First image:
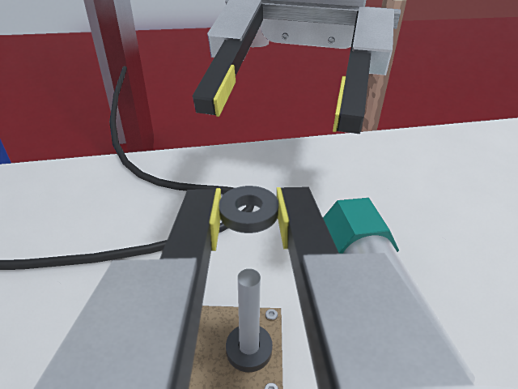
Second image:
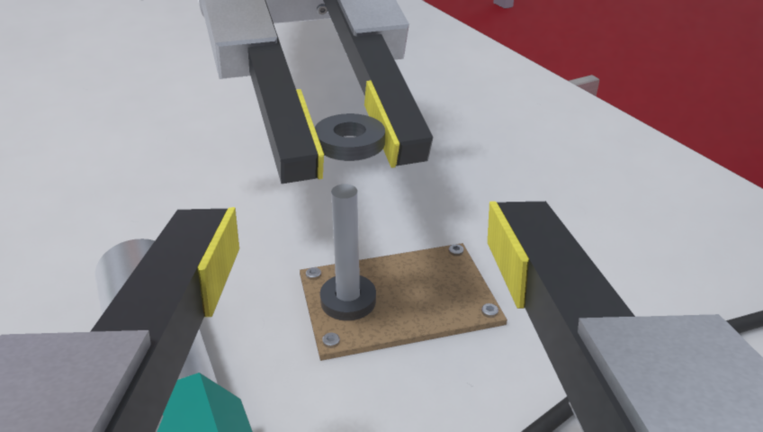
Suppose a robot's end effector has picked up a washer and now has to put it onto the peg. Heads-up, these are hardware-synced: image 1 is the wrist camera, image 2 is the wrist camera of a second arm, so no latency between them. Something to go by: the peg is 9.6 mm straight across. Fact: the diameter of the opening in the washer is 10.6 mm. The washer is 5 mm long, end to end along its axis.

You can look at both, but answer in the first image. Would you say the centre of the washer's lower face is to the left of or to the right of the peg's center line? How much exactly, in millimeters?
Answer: Right, 0.1 mm
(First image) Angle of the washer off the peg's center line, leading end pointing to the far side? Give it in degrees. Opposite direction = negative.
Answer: 0.4
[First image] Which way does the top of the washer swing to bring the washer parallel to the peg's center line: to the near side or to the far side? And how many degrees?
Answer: Far side, 0.4°
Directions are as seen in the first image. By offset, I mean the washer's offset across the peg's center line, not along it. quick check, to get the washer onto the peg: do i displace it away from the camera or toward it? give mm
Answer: toward the camera, 10.4 mm
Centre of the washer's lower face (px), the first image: (249, 213)
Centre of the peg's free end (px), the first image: (248, 277)
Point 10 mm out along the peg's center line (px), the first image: (248, 260)
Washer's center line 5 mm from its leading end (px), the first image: (248, 203)
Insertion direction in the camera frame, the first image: [-0.01, 0.80, 0.60]
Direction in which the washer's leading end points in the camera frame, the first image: [0.00, 0.79, 0.61]
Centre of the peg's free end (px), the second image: (344, 191)
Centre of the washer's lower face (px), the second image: (349, 143)
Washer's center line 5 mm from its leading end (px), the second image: (349, 130)
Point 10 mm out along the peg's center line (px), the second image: (343, 167)
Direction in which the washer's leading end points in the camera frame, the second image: [-0.02, 0.81, 0.58]
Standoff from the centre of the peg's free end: 25.6 mm
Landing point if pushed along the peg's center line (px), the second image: (351, 206)
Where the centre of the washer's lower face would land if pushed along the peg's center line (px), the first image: (249, 258)
